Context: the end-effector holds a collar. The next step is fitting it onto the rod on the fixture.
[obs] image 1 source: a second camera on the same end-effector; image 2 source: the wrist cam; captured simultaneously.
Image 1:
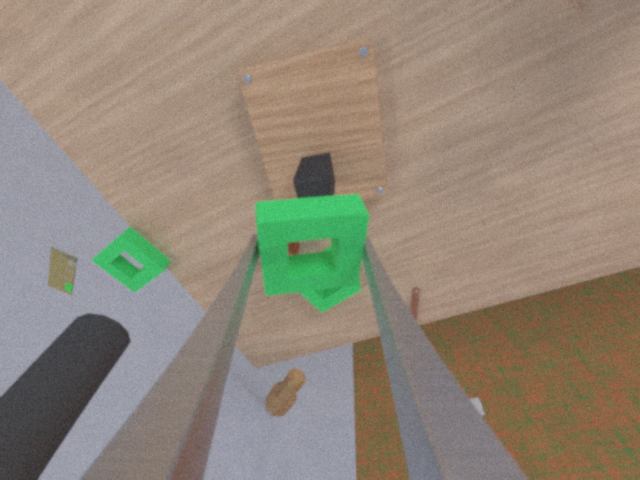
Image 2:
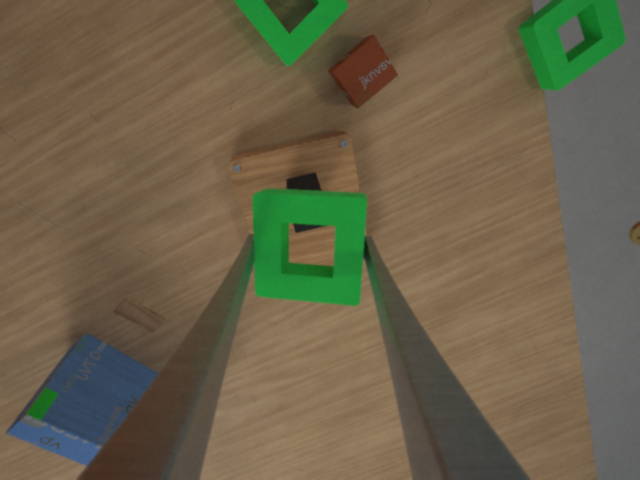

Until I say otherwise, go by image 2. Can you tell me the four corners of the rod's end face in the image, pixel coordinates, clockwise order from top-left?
x=291, y=205, x=319, y=198, x=325, y=224, x=298, y=230
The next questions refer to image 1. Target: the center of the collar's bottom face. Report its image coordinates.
x=308, y=236
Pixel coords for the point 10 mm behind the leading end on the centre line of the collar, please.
x=312, y=252
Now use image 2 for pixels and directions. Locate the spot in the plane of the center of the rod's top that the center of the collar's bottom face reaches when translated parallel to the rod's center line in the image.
x=307, y=208
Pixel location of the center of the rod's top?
x=308, y=215
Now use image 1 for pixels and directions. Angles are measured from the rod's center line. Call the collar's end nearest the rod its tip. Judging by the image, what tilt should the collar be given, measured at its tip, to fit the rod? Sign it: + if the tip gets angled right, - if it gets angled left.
16°
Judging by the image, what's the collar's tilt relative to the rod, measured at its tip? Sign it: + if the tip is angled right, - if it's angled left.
-16°
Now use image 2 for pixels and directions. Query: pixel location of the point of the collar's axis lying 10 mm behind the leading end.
x=309, y=247
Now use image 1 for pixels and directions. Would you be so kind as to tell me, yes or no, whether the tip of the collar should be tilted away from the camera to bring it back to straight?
Yes
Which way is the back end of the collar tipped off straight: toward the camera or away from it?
The back end is tipped away from the camera.
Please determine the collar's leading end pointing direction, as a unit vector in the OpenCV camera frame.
[-0.18, -0.68, 0.71]
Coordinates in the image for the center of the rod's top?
x=313, y=195
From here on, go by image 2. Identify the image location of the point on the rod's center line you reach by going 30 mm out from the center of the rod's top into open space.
x=313, y=240
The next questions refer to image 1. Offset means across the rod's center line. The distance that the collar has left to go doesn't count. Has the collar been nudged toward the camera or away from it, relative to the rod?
Away from it
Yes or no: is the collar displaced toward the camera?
No
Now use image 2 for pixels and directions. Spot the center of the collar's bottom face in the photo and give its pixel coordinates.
x=313, y=241
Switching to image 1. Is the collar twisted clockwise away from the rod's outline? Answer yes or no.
Yes
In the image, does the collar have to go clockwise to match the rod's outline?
No.
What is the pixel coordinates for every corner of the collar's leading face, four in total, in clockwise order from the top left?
x=254, y=201, x=360, y=193, x=350, y=264, x=263, y=274
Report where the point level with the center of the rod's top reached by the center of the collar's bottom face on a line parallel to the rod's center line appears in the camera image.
x=314, y=201
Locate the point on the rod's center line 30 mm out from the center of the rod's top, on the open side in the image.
x=308, y=221
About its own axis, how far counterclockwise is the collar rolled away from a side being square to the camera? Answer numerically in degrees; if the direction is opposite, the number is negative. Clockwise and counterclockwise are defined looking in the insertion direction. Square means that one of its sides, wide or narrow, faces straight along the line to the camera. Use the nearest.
-10
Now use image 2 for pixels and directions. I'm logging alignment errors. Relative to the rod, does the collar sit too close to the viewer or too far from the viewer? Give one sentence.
It sits too close to the viewer.
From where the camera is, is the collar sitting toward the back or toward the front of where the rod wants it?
front
